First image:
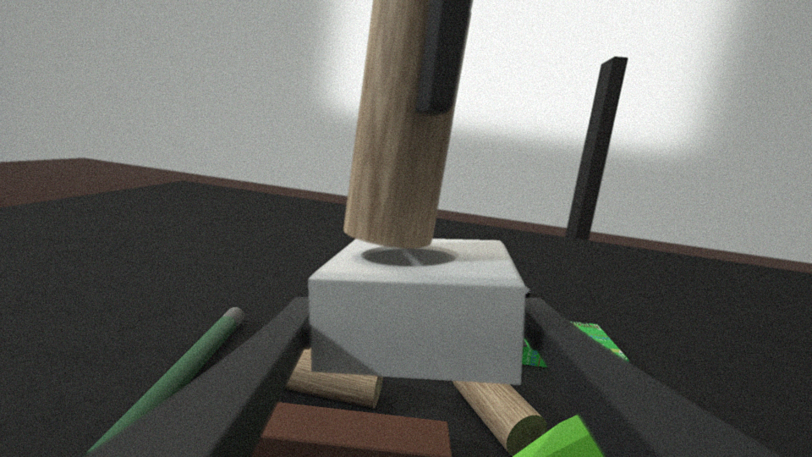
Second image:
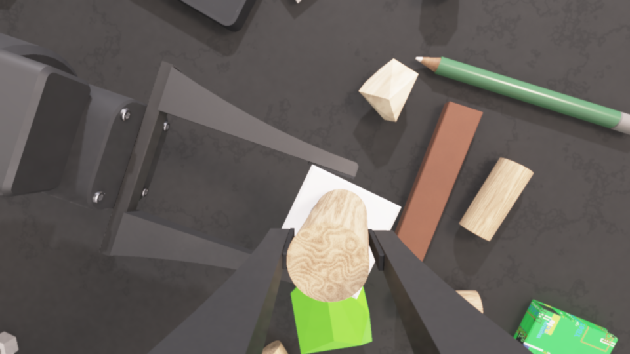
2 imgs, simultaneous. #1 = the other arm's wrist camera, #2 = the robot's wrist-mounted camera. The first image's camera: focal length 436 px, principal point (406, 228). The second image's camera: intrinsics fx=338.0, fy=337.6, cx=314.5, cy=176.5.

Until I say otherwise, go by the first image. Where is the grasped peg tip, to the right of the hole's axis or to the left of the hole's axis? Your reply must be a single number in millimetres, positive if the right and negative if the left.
-5.1

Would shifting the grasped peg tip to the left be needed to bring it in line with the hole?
No

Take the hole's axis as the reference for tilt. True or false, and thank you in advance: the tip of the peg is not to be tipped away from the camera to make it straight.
True

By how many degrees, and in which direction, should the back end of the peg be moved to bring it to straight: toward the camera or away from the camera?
4°, away from the camera

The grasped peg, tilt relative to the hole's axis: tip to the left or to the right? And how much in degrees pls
9° left
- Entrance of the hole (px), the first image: (410, 254)
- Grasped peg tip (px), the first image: (388, 234)
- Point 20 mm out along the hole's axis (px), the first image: (410, 167)
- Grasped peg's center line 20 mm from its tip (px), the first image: (401, 147)
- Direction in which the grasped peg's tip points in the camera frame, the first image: [-0.15, 0.96, 0.23]
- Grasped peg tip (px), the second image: (340, 214)
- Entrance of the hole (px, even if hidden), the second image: (334, 225)
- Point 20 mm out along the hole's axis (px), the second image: (336, 233)
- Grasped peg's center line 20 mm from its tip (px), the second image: (336, 229)
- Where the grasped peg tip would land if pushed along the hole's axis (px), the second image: (340, 213)
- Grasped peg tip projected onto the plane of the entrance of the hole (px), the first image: (388, 253)
